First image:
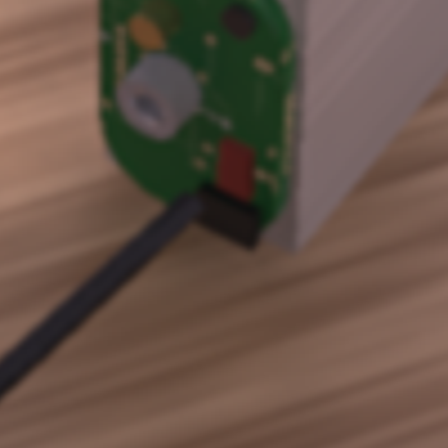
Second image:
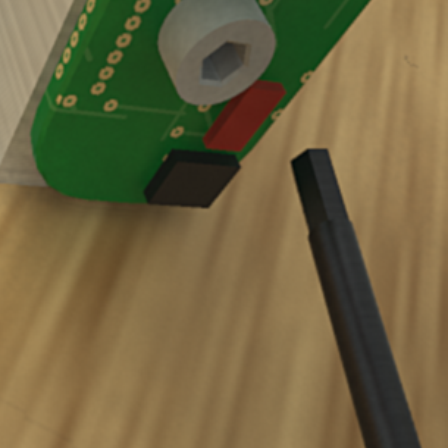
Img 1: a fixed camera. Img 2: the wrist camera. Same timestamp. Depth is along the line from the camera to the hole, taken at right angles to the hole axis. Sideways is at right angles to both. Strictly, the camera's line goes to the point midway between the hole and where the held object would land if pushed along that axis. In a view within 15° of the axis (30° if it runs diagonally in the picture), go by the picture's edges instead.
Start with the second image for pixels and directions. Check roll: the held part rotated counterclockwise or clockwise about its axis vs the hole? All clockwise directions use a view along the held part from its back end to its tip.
Counterclockwise

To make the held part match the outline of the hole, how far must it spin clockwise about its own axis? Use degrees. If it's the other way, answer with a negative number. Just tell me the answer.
14

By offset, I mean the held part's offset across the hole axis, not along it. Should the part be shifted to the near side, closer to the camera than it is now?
Yes
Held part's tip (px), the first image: (193, 201)
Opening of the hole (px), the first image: (146, 109)
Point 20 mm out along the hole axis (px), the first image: (63, 200)
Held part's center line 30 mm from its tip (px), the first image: (42, 340)
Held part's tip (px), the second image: (308, 159)
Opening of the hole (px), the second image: (224, 64)
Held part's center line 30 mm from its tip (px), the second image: (379, 403)
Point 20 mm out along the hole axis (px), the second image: (298, 211)
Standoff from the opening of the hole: 6 mm
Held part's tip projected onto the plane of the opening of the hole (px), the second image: (286, 117)
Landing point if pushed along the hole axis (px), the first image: (219, 172)
